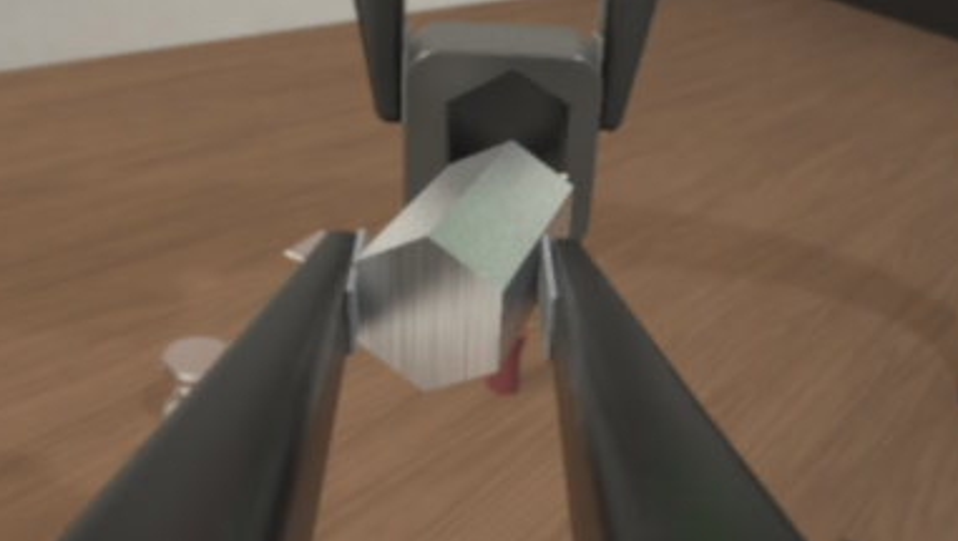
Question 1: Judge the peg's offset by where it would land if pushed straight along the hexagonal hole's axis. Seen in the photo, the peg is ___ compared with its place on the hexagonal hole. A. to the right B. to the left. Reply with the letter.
B
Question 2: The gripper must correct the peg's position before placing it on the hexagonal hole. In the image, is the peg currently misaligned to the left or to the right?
To the left
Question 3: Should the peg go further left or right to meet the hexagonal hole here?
right
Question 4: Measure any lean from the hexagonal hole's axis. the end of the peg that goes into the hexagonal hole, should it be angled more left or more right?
left
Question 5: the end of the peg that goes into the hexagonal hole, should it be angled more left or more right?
left
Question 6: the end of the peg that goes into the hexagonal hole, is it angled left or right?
right
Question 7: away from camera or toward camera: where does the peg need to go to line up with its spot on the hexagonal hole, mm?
toward camera, 5.6 mm
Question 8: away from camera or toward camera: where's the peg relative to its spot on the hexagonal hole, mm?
away from camera, 5.6 mm
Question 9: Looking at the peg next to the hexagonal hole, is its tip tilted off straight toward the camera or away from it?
Its tip is tilted off away from the camera.
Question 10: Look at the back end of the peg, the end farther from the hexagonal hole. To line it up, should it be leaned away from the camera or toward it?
Away
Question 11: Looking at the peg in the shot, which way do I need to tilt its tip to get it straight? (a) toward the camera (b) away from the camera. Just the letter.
a
